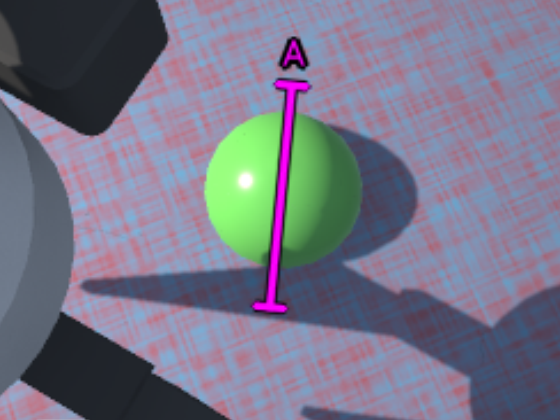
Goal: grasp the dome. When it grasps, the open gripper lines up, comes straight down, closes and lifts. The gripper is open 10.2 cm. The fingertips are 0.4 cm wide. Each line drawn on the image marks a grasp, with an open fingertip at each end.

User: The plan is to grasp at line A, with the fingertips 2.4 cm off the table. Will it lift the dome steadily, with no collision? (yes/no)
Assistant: no
